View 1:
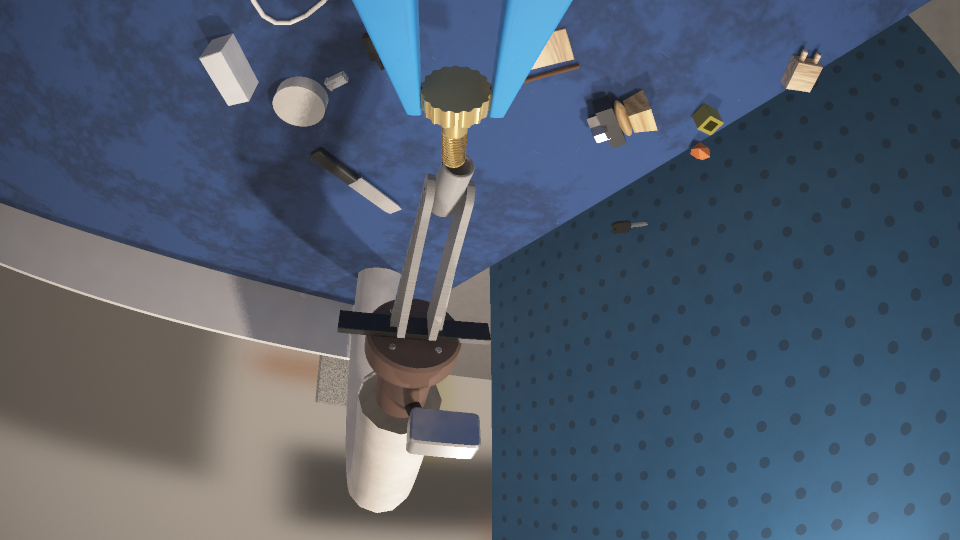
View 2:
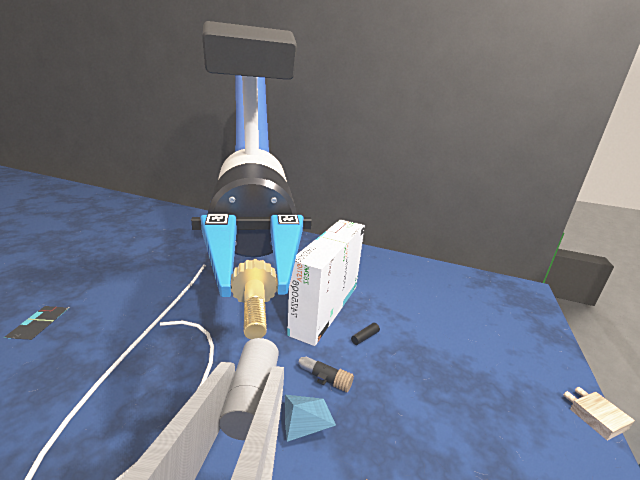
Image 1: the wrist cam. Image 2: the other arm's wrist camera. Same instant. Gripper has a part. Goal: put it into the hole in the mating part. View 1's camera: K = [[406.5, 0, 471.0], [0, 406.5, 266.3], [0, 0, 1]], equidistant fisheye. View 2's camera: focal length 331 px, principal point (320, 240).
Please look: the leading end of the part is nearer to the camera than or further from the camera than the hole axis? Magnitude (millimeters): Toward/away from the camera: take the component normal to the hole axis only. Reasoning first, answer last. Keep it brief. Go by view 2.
View 2: tip at (255, 332), hole at (261, 351)
View 1: tip at (453, 158), hole at (458, 164)
Let g be the gap along the axis, d the offset away from view 2's camera, and s the offset to the right in view 2
s ≈ -5.5 mm
In view 2 it looks 8.5 mm out along the axis: 0.71 g - 0.71 d - 0.02 s = 8.5
In view 1 it looks 1.6 mm out along the axis: 0.66 g + 0.66 d + 0.36 s = 1.6
Solving: g = 8.6 mm, d = -3.2 mm
=> nearer, 3.2 mm
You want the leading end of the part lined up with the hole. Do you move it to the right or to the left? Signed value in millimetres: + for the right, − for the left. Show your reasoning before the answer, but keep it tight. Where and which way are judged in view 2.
Tip at (255, 332), hole at (261, 351)
Gap along the axis ≈ 8.7 mm
Pushed straight in, it lands at (251, 344)
Its miss has a component of 11.2 px to the left
Scale that way ≈ 2.03 px/mm
Offset = 11.2 / 2.03 = 5.5 mm
=> +5.5
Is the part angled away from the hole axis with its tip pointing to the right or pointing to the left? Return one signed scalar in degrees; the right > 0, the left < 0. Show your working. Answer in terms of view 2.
Tip at (255, 332)
30 mm back along its center line: (254, 295)
If it were straight, that would be at (265, 298)
The difference has a component of 11.2 px to the left
At about 1.69 px/mm, that's 11.2 / 1.69 = 6.6 mm
Its tail end leans asin(6.6 / 30) = 13° that way, so its tip points to the right
=> +13
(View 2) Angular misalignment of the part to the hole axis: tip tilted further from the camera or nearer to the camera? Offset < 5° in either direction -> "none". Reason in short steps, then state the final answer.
Tip at (255, 332)
30 mm back along its center line: (254, 295)
If it were straight, that would be at (265, 298)
The difference has a component of 0.1 px nearer to the camera
At about 1.38 px/mm, that's 0.1 / 1.38 = 0.1 mm
Its tail end leans asin(0.1 / 30) = 0° that way
=> none
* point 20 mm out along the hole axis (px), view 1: (468, 139)
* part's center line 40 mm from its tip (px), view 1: (455, 102)
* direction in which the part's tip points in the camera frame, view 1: [-0.06, 0.37, 0.93]
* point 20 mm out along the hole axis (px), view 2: (268, 325)
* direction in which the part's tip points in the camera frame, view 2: [0.18, 0.48, -0.86]
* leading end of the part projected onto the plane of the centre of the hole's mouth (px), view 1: (449, 169)
